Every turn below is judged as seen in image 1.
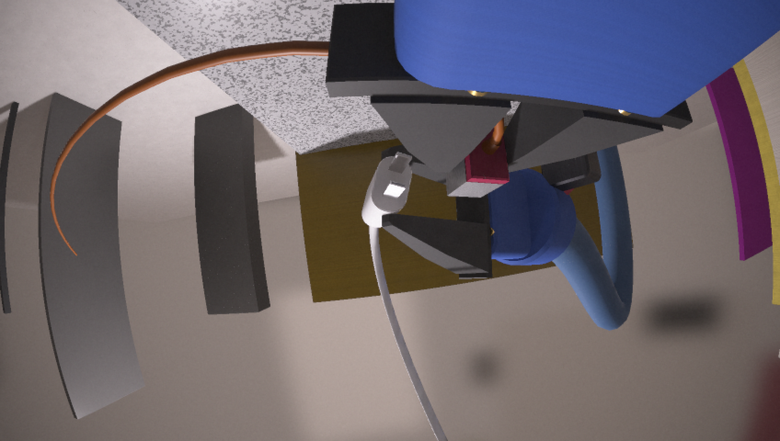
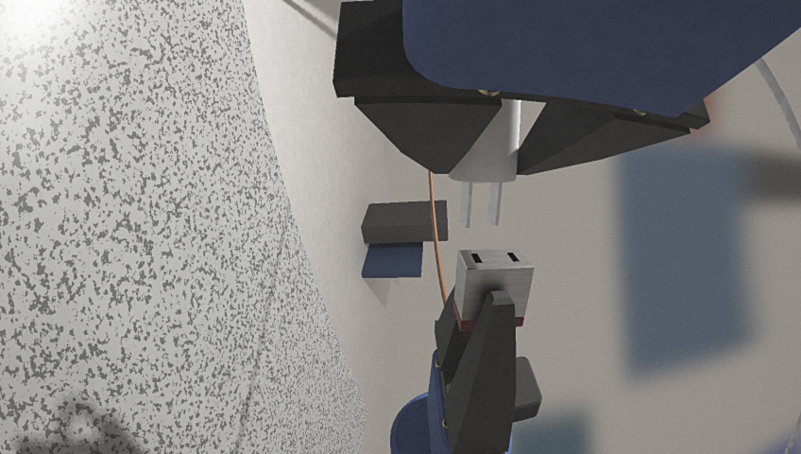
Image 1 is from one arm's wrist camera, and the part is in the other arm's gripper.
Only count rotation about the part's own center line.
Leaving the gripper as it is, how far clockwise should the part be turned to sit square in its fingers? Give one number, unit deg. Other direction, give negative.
-13

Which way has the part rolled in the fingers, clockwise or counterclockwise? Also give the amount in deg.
13° clockwise
